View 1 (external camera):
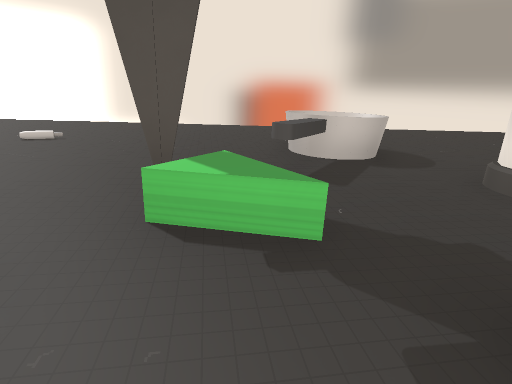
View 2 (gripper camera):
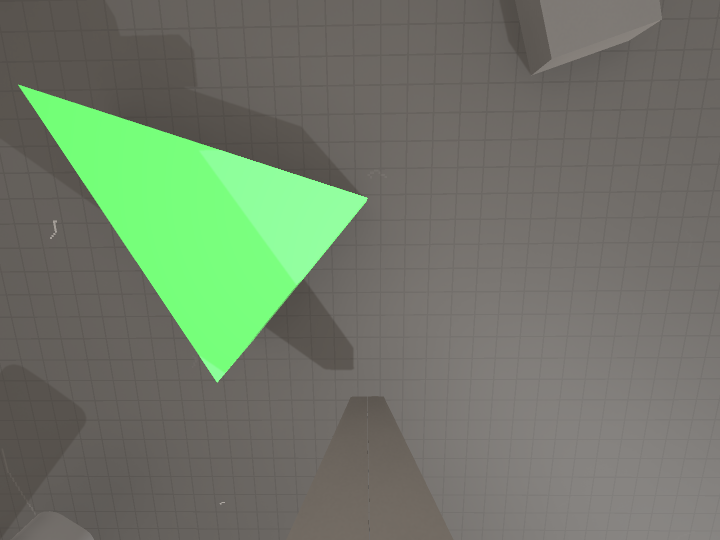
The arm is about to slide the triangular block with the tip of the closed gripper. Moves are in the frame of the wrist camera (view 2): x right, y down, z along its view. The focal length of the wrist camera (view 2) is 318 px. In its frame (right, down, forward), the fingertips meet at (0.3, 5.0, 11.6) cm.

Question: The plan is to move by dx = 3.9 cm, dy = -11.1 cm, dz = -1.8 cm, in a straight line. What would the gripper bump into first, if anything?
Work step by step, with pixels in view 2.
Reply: Path of the gripper's tip: (367, 405) to (495, 71)
Height above the table: 1.3 cm to 1.0 cm
Nothing is in the way.
Answer: Nothing
